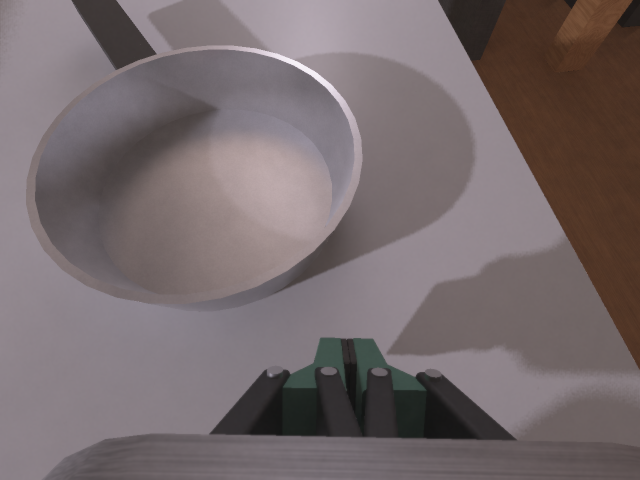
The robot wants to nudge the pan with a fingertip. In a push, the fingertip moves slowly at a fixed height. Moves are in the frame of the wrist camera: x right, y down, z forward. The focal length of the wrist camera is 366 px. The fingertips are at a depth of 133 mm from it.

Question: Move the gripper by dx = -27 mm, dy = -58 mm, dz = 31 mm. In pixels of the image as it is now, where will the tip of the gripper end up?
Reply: (279, 212)

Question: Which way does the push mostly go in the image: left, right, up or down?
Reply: up

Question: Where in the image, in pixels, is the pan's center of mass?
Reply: (206, 171)

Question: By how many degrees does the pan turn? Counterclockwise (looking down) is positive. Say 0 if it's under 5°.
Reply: 9

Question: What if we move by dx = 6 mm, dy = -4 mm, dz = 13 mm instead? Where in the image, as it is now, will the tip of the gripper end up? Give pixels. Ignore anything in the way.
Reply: (358, 344)

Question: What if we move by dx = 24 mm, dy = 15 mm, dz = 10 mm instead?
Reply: (405, 396)

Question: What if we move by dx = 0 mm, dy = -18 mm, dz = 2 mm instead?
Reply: (345, 315)

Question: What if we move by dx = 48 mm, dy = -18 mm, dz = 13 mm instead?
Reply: (463, 310)

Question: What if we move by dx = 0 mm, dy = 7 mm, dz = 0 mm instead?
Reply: (345, 385)
